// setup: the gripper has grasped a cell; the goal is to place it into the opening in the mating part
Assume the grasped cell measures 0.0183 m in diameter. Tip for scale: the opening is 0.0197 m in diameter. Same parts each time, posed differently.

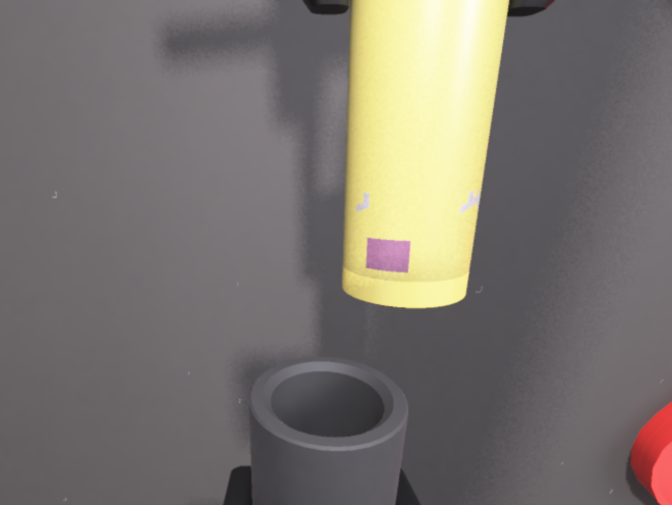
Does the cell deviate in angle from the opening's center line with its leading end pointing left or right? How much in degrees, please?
Right, 2°
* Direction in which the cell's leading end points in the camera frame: [0.03, 0.94, 0.35]

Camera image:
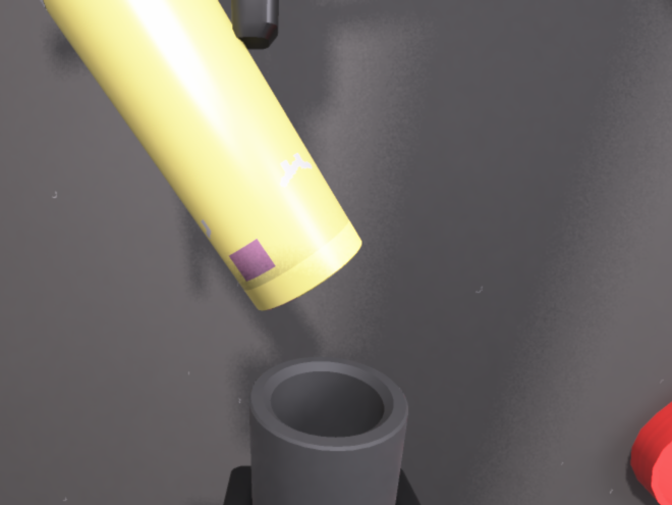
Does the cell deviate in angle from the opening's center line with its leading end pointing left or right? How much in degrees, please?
Right, 34°
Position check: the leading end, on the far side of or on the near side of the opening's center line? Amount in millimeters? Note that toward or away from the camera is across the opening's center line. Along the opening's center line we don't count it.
Near side, 2.1 mm
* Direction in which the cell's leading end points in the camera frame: [0.55, 0.80, 0.23]

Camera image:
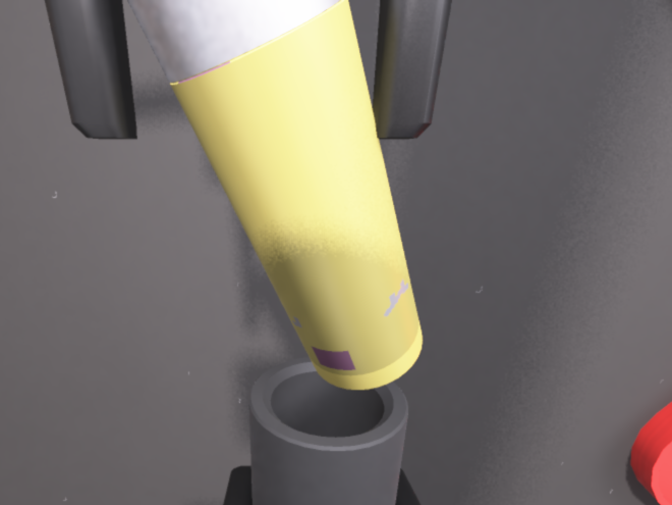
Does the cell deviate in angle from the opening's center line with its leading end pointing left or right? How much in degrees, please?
Right, 18°
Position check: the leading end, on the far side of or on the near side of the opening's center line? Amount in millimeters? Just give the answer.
Far side, 1.4 mm
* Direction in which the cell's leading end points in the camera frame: [0.37, 0.71, 0.60]

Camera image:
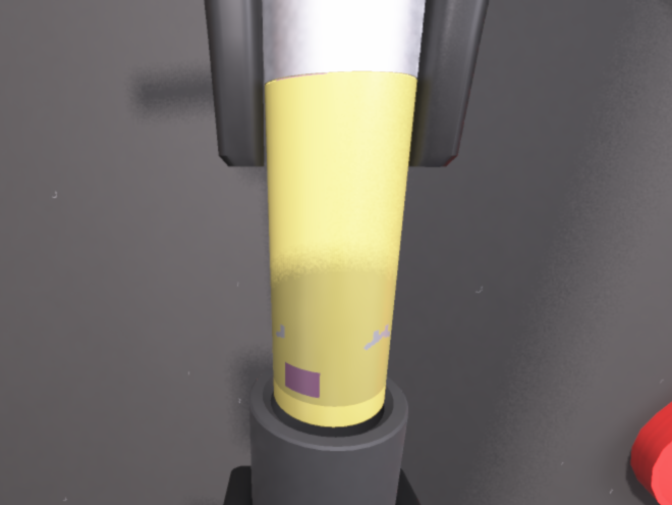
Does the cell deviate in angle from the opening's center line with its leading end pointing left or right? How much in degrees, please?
Right, 1°
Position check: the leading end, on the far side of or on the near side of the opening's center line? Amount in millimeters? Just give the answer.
Near side, 1.9 mm
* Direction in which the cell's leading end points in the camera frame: [0.02, 0.92, 0.39]

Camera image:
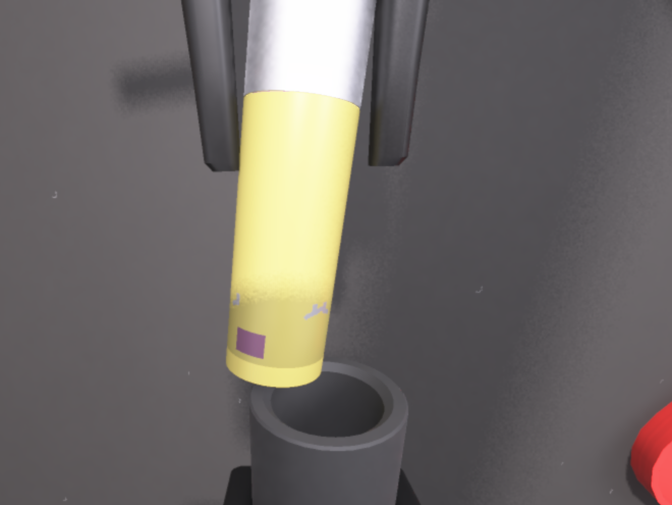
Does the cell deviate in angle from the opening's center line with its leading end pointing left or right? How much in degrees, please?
Left, 6°
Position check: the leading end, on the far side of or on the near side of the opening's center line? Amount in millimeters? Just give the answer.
Far side, 7.3 mm
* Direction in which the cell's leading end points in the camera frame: [-0.10, 0.95, 0.29]
